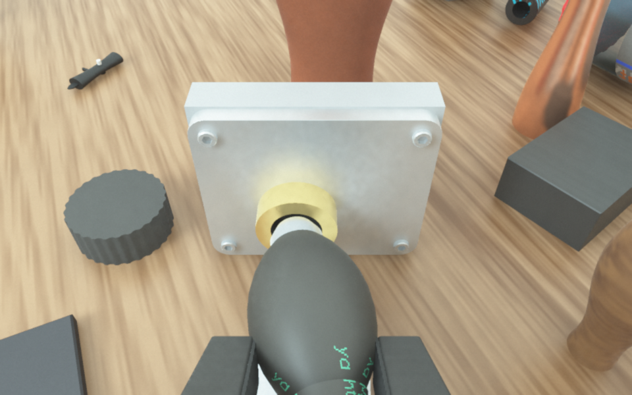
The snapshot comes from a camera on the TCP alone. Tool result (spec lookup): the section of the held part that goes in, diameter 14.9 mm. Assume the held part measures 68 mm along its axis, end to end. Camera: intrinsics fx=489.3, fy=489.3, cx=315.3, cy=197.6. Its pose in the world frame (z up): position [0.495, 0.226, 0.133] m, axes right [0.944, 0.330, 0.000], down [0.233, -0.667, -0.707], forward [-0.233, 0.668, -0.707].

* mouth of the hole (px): (296, 231)
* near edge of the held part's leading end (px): (295, 216)
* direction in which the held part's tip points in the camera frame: [-0.17, -0.65, 0.74]
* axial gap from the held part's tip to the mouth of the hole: 3.6 mm
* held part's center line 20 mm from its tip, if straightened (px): (292, 289)
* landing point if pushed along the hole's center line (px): (295, 221)
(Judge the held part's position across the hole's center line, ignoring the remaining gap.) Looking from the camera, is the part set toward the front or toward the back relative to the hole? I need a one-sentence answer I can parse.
It is set toward the front.
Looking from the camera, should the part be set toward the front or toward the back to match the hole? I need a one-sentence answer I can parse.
It should be set toward the back.
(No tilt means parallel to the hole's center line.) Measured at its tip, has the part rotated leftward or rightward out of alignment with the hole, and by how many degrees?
Leftward, 10°
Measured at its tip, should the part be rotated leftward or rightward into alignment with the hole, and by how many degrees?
Rightward, 10°
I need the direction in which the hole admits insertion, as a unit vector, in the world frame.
[-0.33, 0.94, 0.00]
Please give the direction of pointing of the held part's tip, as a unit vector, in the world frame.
[-0.48, 0.87, -0.06]
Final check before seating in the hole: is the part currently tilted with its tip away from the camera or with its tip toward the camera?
It is tilted with its tip 4° away from the camera.
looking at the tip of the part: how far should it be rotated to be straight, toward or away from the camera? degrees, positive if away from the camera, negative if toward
-4°
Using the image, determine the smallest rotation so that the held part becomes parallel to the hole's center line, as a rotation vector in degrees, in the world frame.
[3, 1, -10]
